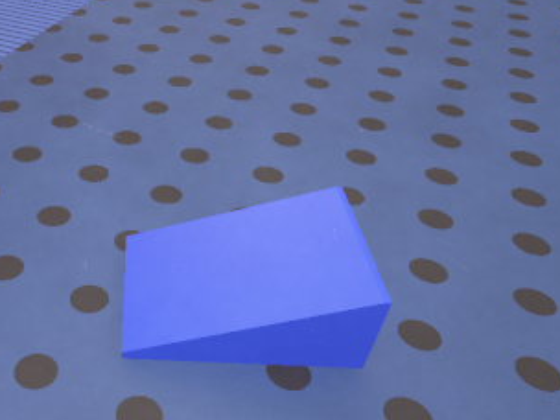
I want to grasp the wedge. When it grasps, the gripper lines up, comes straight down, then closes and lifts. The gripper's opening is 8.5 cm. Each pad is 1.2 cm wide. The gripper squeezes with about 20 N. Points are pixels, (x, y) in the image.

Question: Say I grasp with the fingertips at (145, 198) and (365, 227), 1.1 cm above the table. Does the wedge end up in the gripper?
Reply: No.
